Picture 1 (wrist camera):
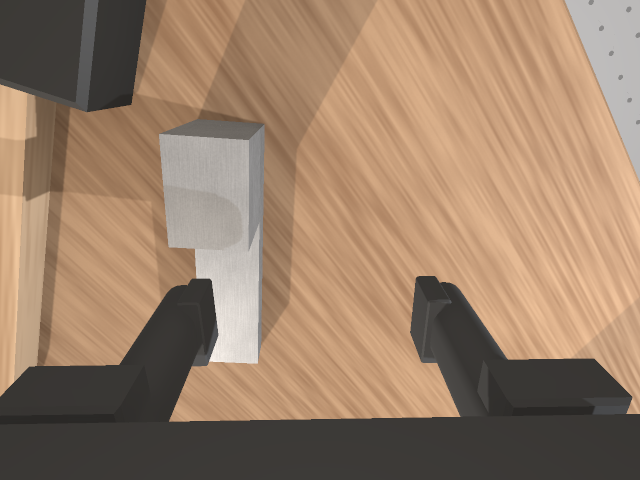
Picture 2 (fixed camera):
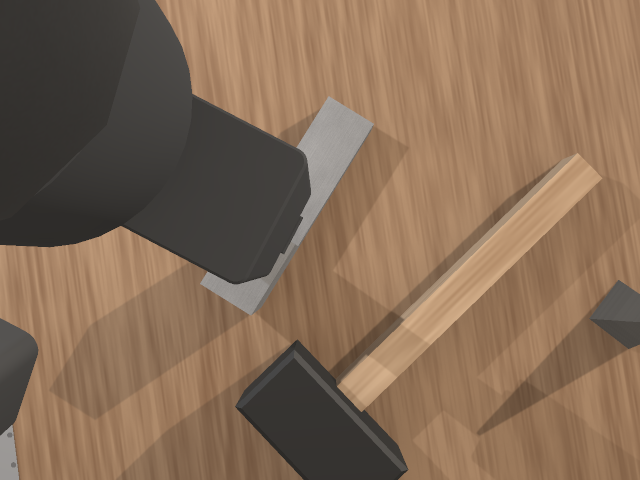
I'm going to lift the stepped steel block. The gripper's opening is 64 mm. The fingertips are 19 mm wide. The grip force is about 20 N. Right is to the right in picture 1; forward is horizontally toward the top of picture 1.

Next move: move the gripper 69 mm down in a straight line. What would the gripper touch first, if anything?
The stepped steel block
